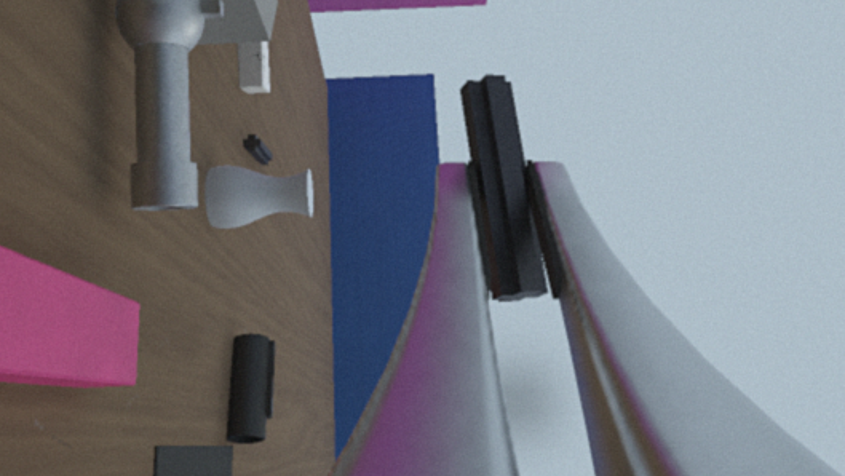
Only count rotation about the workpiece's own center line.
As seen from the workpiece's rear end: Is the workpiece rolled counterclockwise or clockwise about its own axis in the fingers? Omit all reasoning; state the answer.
clockwise
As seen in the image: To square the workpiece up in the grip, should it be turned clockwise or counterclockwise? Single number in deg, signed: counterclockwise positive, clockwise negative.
19
